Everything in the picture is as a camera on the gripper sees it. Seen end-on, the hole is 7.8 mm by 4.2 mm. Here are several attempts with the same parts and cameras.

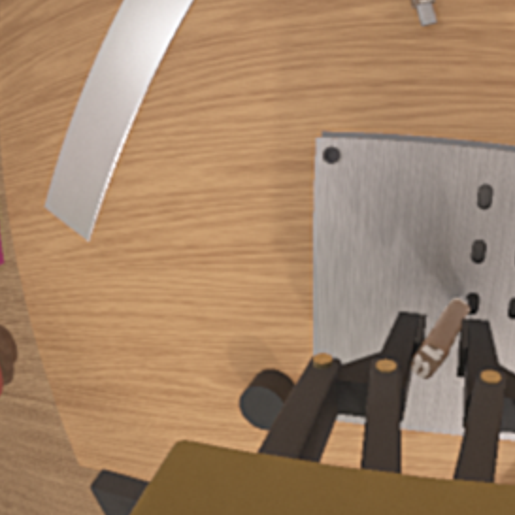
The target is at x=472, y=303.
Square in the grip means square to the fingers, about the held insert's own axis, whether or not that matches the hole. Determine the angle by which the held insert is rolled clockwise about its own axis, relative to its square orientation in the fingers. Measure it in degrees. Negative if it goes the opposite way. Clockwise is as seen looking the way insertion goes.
30
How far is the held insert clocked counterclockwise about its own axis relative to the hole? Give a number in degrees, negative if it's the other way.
-30
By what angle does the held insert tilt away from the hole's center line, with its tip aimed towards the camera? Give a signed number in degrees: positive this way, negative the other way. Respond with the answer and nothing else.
-2
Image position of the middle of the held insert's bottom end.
x=459, y=304
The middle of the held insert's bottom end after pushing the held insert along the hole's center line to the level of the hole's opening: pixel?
x=459, y=302
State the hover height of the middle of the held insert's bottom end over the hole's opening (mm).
2.3

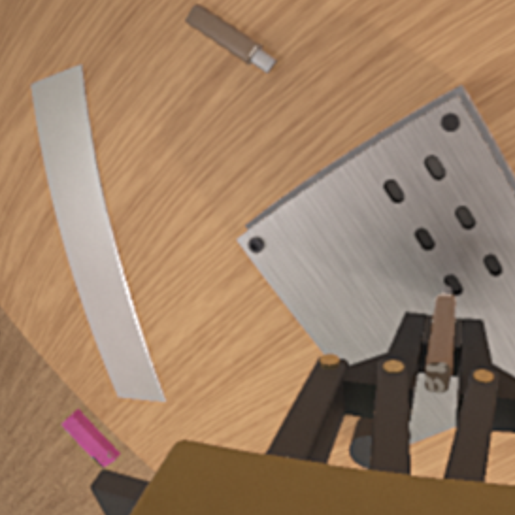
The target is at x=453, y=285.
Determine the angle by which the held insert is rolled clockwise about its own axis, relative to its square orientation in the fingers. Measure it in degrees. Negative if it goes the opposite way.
0
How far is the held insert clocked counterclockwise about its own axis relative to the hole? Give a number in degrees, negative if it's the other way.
-35
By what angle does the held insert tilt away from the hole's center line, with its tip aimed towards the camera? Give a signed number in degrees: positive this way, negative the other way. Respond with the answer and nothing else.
0
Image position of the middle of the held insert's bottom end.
x=446, y=295
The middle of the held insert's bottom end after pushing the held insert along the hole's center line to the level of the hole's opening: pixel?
x=446, y=294
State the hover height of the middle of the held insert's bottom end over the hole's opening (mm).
0.2

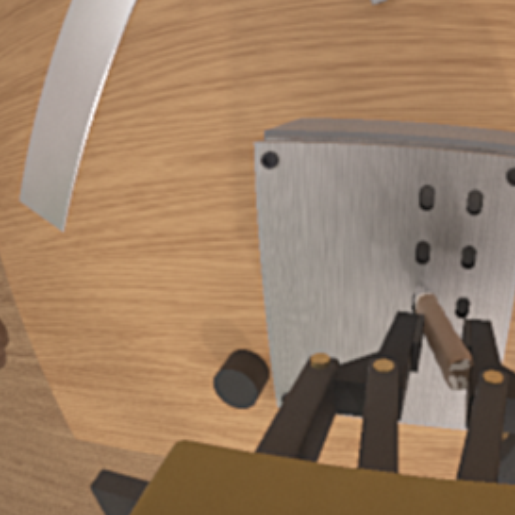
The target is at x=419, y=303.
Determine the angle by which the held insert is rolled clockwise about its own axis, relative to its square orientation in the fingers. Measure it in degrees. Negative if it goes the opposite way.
0
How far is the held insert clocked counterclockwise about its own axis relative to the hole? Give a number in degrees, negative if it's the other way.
0
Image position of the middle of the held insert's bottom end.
x=419, y=294
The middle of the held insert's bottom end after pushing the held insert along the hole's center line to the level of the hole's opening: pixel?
x=419, y=293
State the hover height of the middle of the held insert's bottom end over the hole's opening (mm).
0.7

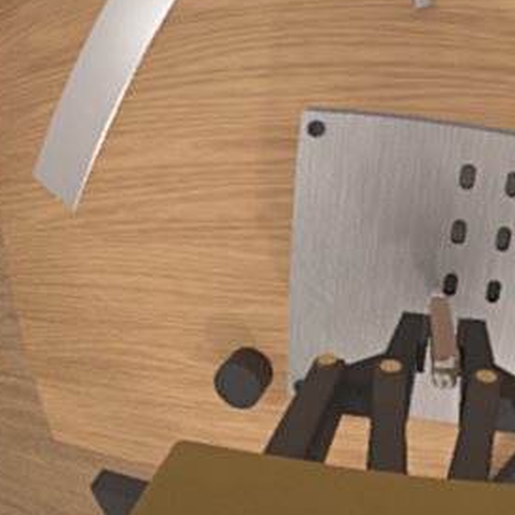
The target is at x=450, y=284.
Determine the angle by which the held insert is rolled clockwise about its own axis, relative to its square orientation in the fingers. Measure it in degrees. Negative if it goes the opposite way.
0
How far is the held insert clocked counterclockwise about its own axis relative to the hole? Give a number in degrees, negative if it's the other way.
3
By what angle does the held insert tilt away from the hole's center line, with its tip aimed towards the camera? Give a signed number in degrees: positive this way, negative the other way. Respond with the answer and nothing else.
5
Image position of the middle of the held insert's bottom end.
x=436, y=296
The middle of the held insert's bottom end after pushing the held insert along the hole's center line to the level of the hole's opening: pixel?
x=437, y=294
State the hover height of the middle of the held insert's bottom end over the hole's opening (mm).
2.3
